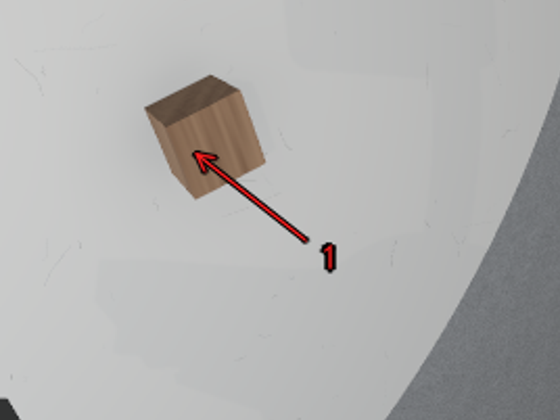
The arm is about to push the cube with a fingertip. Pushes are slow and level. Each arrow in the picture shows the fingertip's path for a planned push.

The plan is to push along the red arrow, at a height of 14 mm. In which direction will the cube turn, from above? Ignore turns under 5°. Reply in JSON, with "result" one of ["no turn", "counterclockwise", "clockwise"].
{"result": "clockwise"}

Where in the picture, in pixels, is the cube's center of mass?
(204, 134)

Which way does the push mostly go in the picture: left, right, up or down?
left

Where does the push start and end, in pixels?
From (305, 240) to (196, 154)
